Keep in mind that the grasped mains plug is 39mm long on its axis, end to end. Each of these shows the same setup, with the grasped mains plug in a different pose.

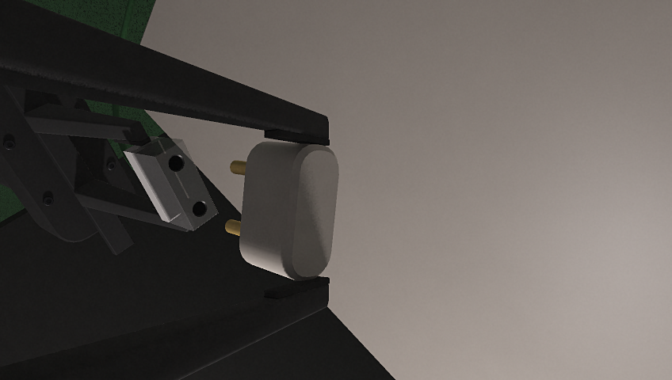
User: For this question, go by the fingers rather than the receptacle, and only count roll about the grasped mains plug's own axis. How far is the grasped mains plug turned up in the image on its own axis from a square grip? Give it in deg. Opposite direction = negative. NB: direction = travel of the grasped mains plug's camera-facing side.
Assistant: 1

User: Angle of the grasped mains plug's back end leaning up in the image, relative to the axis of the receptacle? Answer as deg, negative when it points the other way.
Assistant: 1

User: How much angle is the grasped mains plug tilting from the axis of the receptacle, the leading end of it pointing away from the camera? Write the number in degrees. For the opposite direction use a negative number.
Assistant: 1

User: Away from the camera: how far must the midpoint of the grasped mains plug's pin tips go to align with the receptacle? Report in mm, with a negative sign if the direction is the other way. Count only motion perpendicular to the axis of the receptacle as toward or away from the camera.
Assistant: -2

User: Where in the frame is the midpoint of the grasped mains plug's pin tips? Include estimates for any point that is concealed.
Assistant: (232, 196)

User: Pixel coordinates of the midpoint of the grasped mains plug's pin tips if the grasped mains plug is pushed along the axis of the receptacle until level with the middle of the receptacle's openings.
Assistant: (193, 187)

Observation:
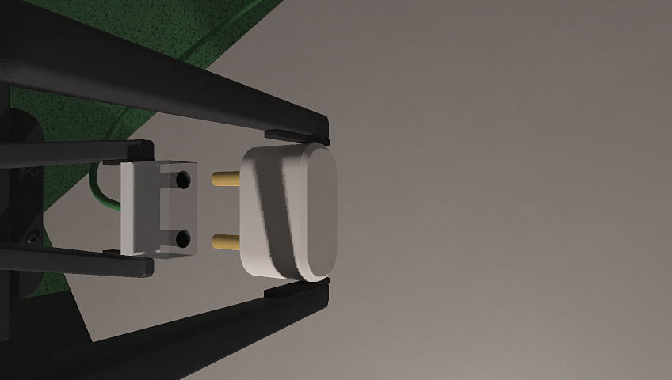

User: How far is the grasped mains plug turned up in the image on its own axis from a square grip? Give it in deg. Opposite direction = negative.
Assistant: 0

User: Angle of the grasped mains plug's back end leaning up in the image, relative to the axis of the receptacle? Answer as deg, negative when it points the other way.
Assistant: 0

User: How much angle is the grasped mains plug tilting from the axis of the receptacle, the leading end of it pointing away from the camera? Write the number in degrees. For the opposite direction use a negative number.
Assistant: 0

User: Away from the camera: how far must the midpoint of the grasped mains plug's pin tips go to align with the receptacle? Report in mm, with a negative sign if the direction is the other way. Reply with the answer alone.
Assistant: 0

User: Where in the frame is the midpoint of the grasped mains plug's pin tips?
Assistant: (215, 210)

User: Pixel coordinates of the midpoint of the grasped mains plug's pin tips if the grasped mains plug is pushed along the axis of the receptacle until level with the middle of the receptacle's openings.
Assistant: (183, 209)

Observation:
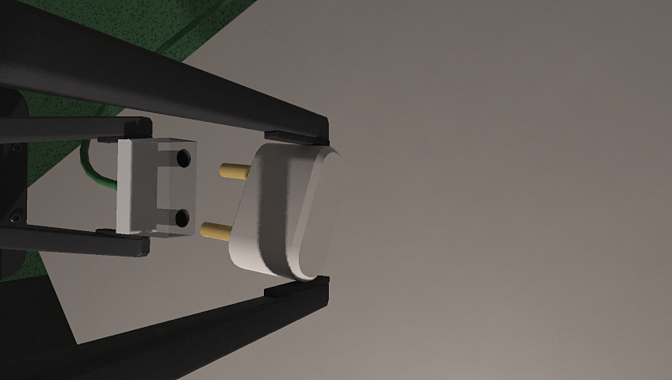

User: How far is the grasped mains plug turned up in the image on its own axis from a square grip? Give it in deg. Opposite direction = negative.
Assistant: 19

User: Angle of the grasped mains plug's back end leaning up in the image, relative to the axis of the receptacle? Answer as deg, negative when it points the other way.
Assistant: -4

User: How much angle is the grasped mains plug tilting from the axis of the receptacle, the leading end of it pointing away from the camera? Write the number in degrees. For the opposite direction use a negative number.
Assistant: 1

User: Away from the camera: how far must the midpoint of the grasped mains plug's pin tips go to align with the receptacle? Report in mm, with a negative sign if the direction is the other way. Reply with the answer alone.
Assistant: 0

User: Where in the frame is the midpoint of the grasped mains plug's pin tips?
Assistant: (213, 198)

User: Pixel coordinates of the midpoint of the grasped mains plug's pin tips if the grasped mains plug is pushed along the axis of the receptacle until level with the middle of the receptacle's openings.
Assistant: (182, 197)

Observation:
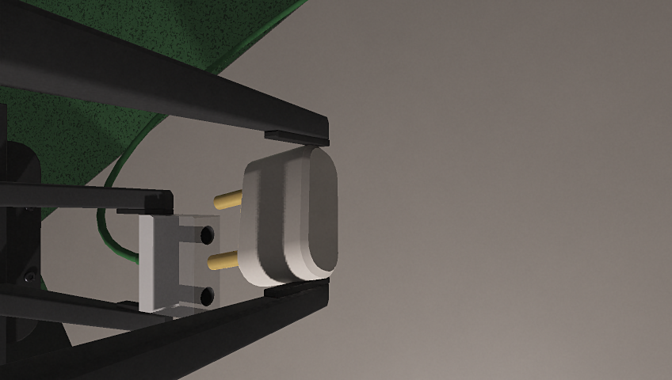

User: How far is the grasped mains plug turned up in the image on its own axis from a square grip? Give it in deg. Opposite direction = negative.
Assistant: 20

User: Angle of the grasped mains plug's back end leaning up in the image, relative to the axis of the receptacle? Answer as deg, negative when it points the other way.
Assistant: 11

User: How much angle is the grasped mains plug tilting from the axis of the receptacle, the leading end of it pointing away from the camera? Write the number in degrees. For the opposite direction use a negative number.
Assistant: 2

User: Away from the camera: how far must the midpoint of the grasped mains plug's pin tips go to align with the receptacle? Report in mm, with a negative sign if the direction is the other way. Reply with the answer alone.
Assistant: 3

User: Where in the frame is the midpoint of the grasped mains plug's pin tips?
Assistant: (214, 232)

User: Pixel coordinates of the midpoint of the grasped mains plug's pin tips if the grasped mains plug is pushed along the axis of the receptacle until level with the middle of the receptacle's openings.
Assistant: (203, 231)

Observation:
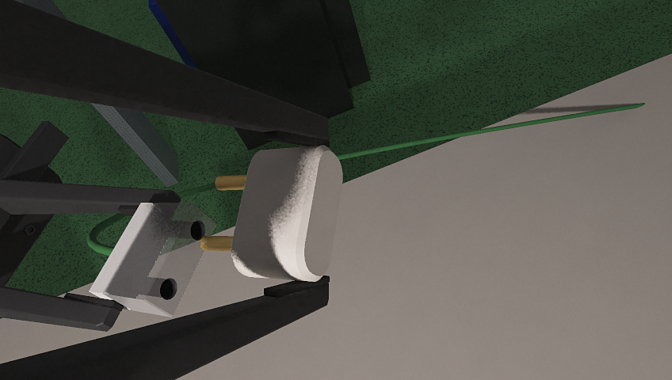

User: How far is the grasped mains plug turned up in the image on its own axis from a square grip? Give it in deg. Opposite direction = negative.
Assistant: 21

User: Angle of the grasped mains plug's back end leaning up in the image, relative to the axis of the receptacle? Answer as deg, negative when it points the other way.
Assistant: 1

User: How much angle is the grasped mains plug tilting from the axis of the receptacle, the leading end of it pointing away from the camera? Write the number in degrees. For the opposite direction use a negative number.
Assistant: -2

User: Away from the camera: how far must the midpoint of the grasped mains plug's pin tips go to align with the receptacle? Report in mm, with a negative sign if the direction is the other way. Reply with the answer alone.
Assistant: -7

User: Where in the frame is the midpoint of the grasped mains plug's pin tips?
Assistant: (211, 212)

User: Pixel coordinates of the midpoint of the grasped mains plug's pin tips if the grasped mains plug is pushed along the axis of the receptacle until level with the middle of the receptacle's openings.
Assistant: (206, 212)

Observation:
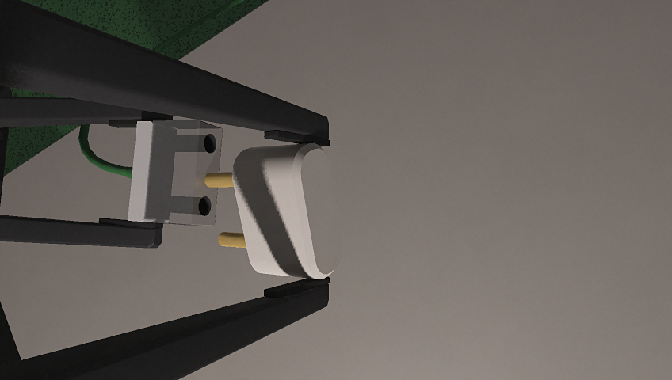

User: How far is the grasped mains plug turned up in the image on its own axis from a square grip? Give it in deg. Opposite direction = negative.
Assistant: -17

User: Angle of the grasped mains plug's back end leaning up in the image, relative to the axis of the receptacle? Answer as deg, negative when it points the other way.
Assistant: 2

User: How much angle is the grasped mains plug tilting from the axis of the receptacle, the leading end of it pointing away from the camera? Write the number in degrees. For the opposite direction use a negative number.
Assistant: 9

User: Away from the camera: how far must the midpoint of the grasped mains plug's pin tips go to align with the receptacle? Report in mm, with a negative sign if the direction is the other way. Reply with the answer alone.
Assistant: -3

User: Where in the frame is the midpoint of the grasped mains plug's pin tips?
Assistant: (215, 209)

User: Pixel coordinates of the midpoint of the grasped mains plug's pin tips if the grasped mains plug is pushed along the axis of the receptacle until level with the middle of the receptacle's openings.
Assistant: (212, 209)

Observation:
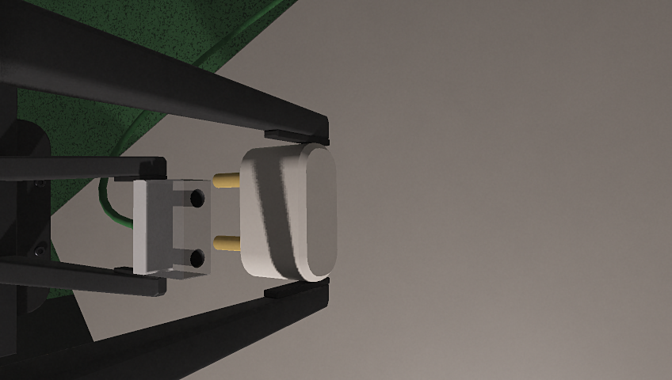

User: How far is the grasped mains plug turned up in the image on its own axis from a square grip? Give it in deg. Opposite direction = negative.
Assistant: 0

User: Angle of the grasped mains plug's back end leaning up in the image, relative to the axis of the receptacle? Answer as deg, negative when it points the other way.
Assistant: 1

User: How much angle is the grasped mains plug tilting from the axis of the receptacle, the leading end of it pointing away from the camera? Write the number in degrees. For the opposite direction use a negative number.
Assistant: 1

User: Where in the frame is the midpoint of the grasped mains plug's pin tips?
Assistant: (217, 211)

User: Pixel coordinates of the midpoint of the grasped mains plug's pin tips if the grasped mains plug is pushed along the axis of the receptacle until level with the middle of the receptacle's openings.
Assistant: (197, 211)

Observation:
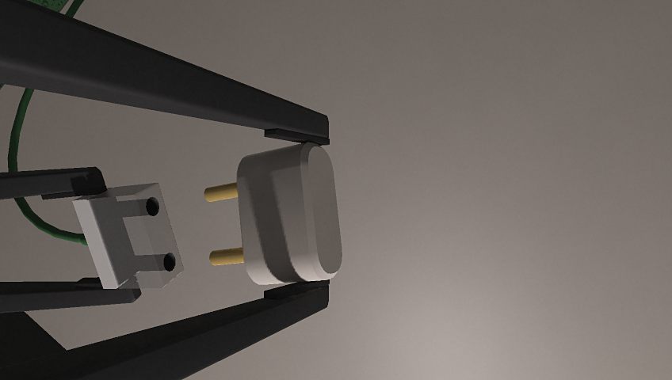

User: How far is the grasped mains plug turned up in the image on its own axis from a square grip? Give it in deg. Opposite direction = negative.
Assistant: 2

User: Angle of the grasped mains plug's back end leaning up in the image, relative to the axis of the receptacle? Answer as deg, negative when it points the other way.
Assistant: 4

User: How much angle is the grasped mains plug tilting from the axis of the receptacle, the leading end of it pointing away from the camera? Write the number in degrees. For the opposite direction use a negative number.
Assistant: 7

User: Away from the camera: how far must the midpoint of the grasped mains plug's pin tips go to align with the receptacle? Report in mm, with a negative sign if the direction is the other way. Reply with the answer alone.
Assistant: 1

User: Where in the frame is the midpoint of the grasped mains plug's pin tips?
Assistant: (210, 226)

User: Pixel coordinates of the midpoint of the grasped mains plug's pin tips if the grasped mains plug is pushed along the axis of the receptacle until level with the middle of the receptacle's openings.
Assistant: (158, 229)
